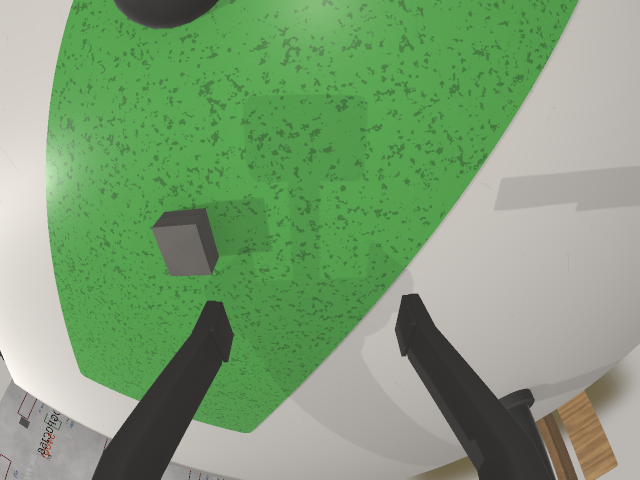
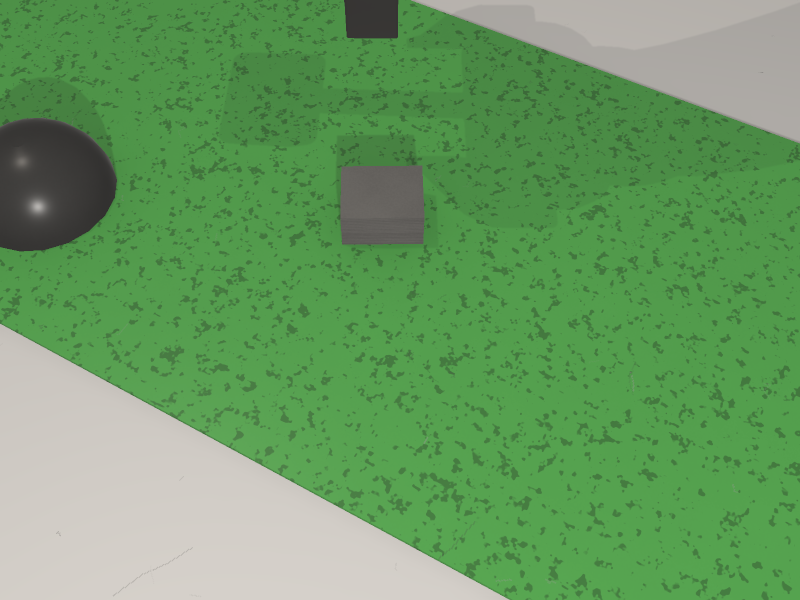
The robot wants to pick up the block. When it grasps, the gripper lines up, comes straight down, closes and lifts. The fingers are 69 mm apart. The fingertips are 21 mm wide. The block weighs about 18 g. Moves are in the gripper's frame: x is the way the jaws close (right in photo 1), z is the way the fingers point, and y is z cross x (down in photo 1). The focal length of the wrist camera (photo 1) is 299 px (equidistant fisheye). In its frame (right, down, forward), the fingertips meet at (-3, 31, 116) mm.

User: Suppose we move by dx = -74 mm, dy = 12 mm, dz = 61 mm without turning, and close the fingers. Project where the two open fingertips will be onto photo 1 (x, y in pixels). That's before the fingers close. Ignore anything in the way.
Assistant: (147, 256) and (246, 254)

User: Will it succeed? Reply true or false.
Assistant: true

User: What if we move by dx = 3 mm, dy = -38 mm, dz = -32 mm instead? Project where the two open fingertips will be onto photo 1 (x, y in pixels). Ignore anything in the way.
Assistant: (181, 311) and (457, 300)

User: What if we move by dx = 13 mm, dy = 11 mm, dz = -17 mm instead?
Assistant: (259, 369) and (432, 359)

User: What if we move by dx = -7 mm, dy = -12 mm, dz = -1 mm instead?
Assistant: (204, 300) and (386, 295)

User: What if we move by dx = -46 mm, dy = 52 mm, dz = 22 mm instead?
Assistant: (185, 346) and (296, 349)
